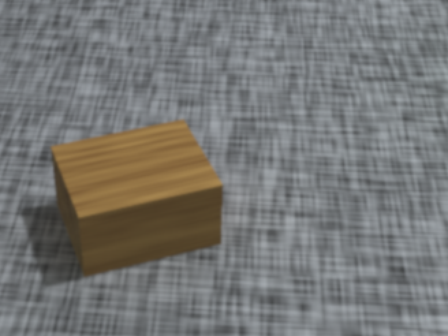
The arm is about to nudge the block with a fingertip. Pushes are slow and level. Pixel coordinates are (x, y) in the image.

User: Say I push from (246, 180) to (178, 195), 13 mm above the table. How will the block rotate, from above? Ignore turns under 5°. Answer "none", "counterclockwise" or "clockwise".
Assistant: none
